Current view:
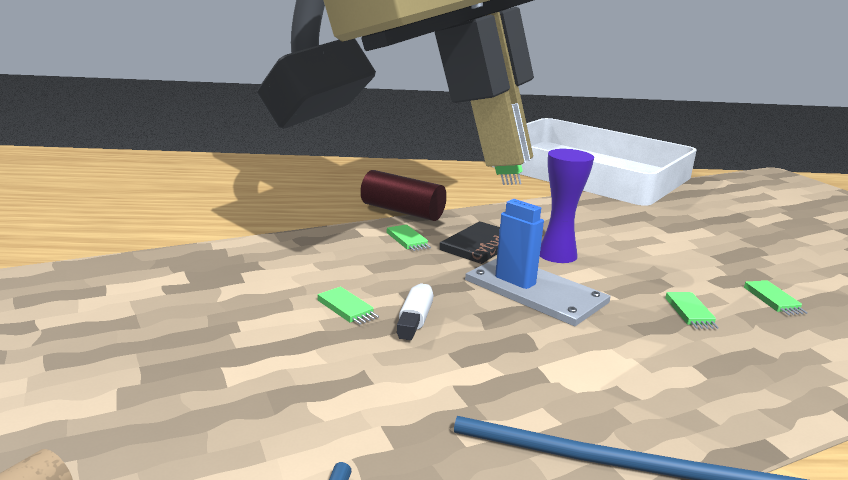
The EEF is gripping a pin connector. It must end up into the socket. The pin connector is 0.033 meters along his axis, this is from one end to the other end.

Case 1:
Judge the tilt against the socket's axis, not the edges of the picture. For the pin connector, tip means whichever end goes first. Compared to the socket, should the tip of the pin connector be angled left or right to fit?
Left.
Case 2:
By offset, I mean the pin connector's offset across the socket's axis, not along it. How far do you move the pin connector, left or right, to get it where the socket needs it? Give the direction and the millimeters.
7 mm right
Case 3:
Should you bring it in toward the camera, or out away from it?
In toward the camera
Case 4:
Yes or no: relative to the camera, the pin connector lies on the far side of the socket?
Yes
